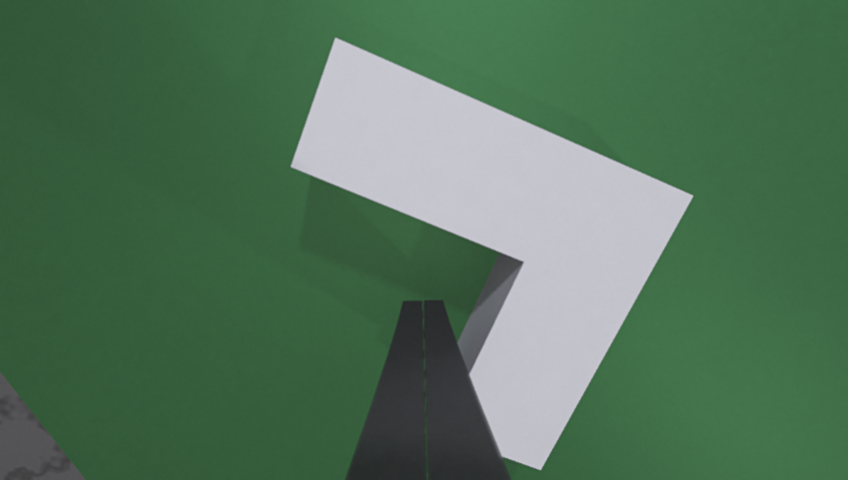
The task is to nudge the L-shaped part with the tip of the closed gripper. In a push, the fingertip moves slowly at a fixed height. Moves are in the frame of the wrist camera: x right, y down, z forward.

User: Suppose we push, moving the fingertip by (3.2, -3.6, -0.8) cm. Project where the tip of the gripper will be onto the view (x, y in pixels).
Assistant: (559, 186)

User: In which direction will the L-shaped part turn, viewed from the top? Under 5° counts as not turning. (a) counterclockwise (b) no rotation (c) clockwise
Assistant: b
